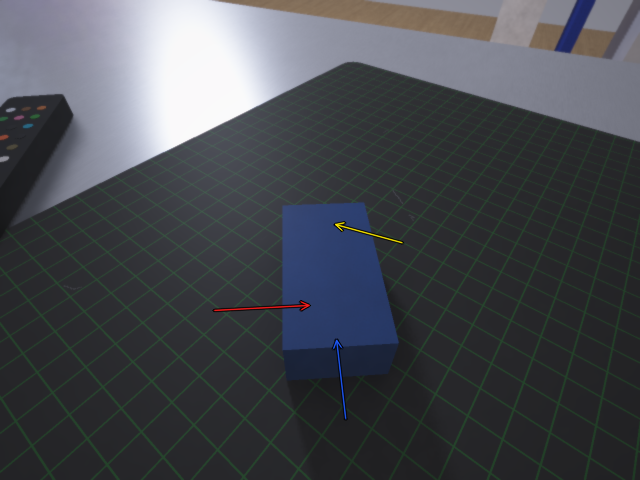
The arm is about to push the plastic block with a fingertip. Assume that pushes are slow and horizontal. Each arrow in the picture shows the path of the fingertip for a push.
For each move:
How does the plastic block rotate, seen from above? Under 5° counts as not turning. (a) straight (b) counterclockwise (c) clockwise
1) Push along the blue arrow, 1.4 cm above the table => a
